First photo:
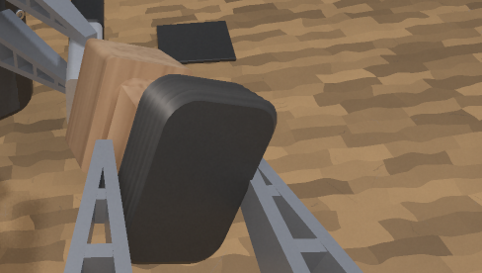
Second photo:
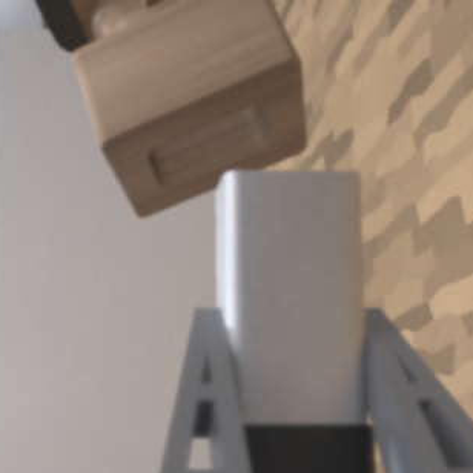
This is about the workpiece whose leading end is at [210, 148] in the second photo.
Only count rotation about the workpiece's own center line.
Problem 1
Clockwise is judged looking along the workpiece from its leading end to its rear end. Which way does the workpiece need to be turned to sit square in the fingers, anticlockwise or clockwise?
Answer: Clockwise
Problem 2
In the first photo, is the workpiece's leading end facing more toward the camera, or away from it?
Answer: Away
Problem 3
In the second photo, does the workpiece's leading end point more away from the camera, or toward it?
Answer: Toward
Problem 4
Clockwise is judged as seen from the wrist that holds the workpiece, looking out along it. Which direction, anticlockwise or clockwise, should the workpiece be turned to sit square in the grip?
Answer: Anticlockwise
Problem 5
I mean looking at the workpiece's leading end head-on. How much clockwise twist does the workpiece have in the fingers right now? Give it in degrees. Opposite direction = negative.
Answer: -12
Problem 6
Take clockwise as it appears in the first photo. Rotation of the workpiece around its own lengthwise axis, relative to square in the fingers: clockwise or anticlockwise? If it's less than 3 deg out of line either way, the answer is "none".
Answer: Clockwise
